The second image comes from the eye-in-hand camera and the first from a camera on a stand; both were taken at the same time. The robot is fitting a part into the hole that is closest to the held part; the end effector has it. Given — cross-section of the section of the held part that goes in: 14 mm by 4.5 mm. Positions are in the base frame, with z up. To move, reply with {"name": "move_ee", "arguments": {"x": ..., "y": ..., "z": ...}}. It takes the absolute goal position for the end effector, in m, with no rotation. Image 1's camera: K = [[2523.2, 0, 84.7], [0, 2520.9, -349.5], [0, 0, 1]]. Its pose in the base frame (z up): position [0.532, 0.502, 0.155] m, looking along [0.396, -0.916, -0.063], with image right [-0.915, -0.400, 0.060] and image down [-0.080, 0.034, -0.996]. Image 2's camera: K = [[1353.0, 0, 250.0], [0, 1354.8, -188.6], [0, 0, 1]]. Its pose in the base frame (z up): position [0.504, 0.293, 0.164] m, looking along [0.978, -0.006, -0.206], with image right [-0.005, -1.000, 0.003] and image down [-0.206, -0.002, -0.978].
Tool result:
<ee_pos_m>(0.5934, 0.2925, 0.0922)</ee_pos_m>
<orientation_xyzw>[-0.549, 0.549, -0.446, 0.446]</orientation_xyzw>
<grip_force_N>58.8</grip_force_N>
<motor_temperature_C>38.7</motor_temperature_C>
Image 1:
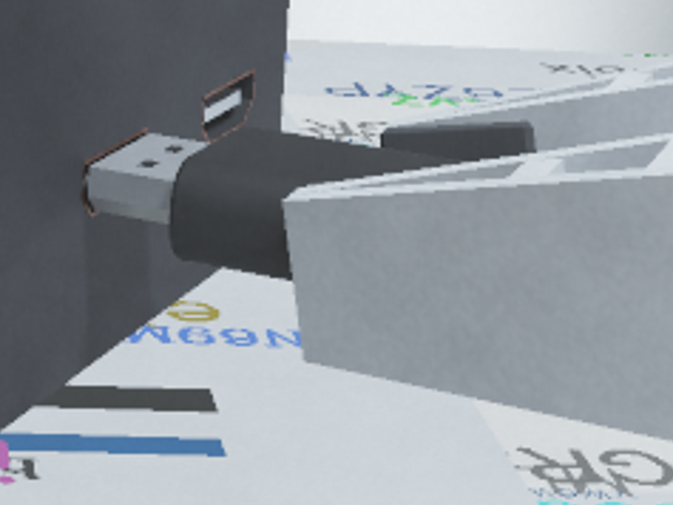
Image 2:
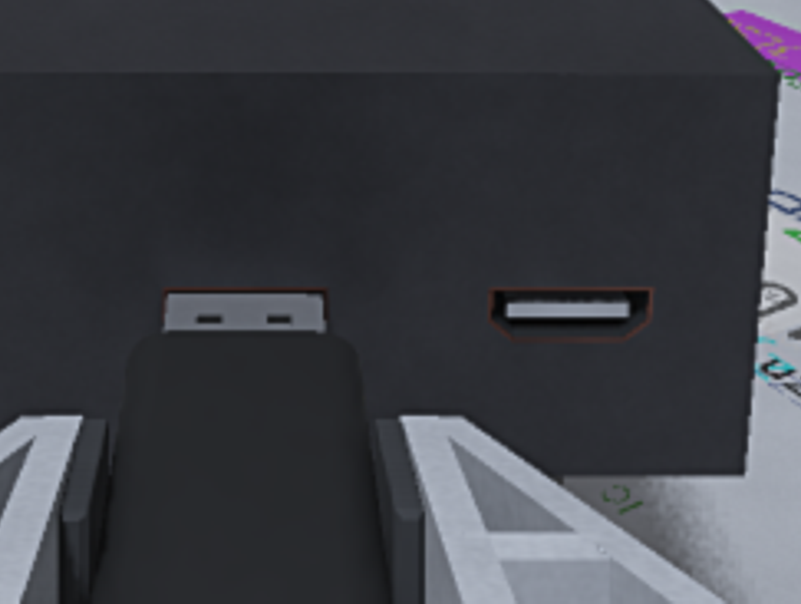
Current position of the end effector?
(0.5934, 0.2925, 0.0922)
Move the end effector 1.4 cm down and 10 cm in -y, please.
{"name": "move_ee", "arguments": {"x": 0.5934, "y": 0.1925, "z": 0.0782}}
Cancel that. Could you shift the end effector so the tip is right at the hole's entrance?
{"name": "move_ee", "arguments": {"x": 0.5936, "y": 0.2924, "z": 0.0921}}
